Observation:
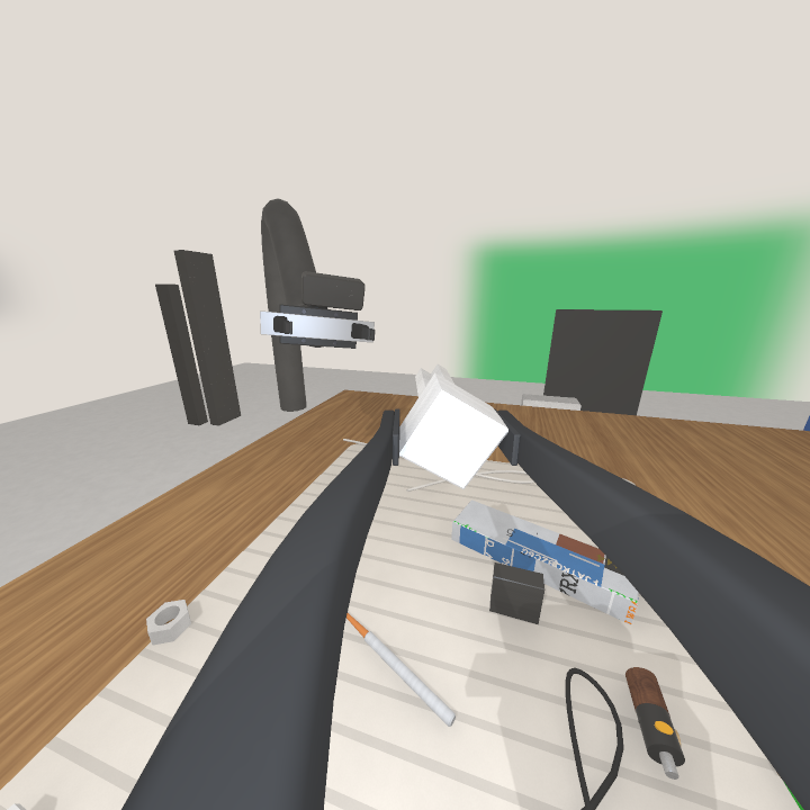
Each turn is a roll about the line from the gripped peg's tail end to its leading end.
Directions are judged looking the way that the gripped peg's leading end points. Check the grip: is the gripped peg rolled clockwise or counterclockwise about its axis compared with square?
Clockwise
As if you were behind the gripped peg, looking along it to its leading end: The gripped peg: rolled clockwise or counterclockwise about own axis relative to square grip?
Clockwise
